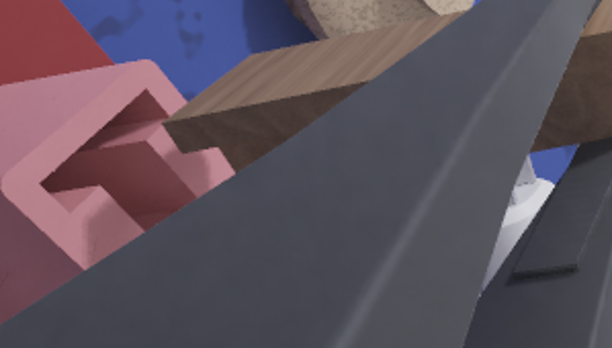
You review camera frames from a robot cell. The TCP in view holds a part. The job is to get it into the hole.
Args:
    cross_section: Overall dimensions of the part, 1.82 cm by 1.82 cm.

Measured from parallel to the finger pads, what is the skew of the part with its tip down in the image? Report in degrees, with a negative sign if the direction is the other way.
1
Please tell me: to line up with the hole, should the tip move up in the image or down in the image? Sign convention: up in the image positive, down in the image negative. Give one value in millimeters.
-3.5
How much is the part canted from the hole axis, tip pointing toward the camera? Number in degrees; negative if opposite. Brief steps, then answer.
If it were straight, the part would be seen about 48° from end-on
It's seen about 49° from end-on
Its tail end leans 49 - 48 = 1° away from the camera, so its tip points toward the camera
=> 1
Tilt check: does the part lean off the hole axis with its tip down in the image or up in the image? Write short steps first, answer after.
Tip at [235, 141]
50 mm back along its center line: [569, 73]
If it were straight, that would be at [567, 83]
The difference has a component of 10.2 px up in the image
At about 7.15 px/mm, that's 10.2 / 7.15 = 1.4 mm
Its tail end leans asin(1.4 / 50) = 2° that way, so its tip points down in the image
=> down
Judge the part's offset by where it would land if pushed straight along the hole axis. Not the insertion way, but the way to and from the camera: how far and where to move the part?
4.7 mm closer to the camera
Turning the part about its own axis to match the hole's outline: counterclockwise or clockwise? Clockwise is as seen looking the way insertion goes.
counterclockwise
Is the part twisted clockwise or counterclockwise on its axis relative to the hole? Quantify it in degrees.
clockwise, 7°
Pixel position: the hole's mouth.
[142, 182]
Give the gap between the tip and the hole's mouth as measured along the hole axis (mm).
10.1 mm
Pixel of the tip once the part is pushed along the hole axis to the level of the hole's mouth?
[170, 152]
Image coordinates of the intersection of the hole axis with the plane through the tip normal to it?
[209, 170]
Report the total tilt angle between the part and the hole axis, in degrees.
2°
